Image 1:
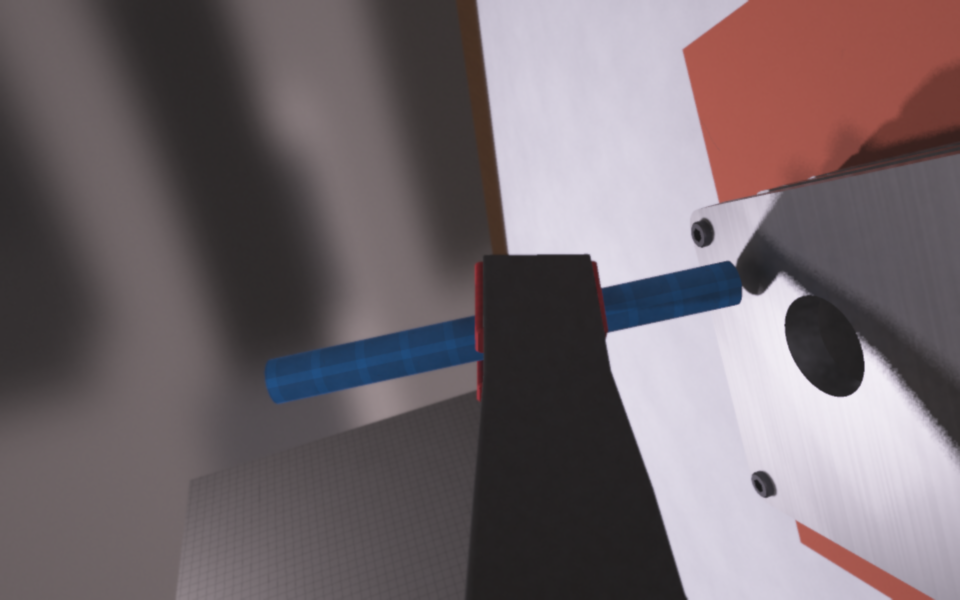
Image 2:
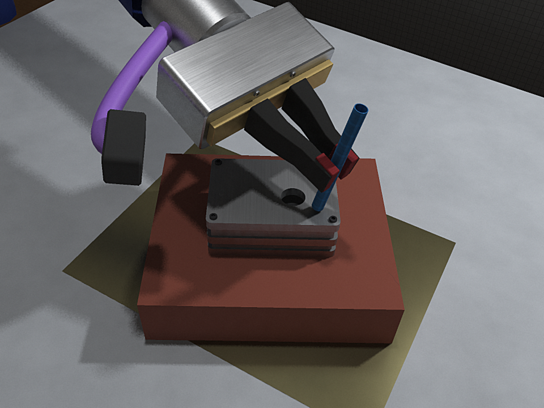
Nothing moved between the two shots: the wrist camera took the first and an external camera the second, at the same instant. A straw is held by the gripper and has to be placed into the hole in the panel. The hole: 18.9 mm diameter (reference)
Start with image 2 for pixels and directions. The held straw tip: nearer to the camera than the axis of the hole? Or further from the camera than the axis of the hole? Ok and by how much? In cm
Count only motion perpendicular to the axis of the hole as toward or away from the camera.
1.01 cm nearer

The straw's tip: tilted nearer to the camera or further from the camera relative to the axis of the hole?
further

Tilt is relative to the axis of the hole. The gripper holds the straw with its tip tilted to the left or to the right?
The tip is tilted to the left.
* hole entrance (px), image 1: (821, 346)
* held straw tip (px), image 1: (732, 282)
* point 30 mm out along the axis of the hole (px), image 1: (669, 396)
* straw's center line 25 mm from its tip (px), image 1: (611, 308)
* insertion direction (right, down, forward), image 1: [0.95, -0.27, 0.16]
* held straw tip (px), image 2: (317, 206)
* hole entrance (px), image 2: (293, 196)
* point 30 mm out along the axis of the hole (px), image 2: (295, 167)
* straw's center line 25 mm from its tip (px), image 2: (327, 184)
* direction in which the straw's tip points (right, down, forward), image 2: [-0.22, 0.63, 0.74]
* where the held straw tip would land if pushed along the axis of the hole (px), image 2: (317, 209)
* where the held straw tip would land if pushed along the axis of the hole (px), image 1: (745, 278)

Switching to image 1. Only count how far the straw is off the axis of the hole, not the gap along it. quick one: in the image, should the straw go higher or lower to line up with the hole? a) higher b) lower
b
